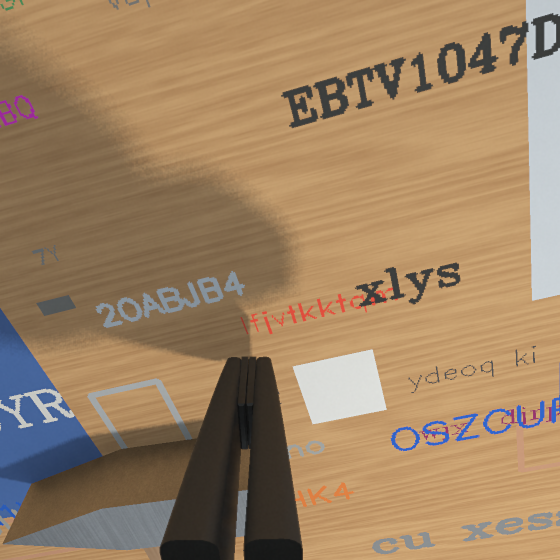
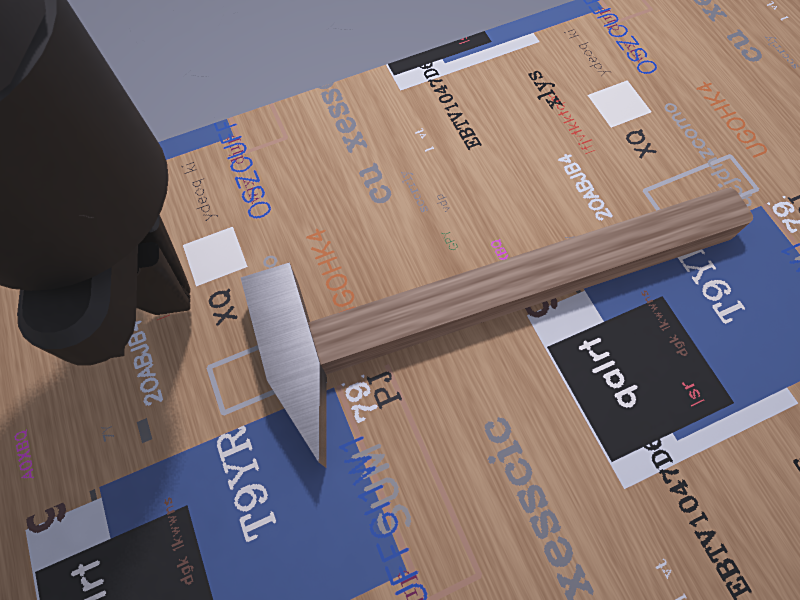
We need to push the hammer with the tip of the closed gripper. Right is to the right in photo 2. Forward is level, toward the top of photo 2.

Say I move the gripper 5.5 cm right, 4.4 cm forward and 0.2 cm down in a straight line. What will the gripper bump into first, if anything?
Nothing
